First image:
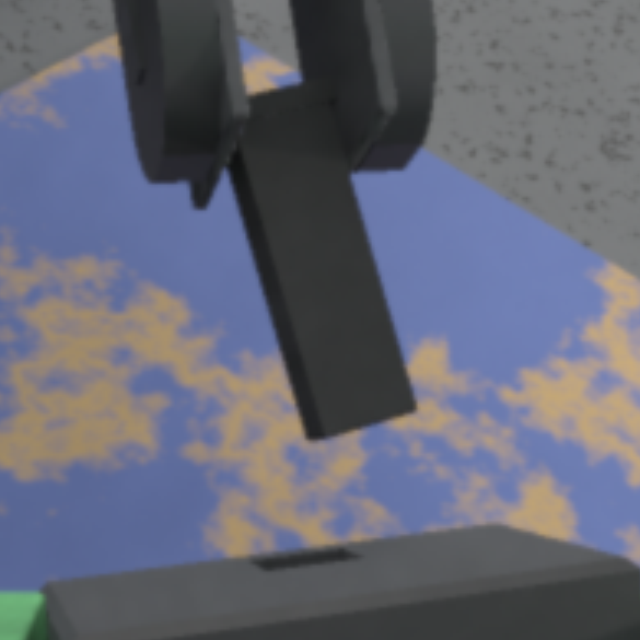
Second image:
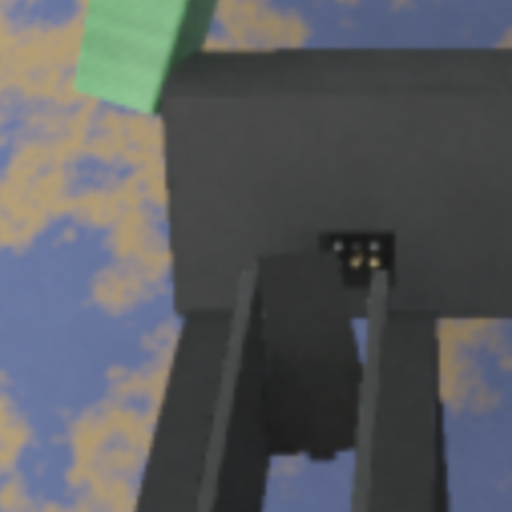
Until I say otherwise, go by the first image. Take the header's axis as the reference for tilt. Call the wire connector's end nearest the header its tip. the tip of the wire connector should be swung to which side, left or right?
left

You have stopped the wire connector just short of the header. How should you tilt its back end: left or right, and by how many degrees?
Right, 11°

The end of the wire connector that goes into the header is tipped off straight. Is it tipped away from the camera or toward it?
toward

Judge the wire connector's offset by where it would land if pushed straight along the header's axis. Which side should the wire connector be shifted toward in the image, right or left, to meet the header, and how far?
Left, 5.8 mm

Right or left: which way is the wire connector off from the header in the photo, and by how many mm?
Right, 5.8 mm
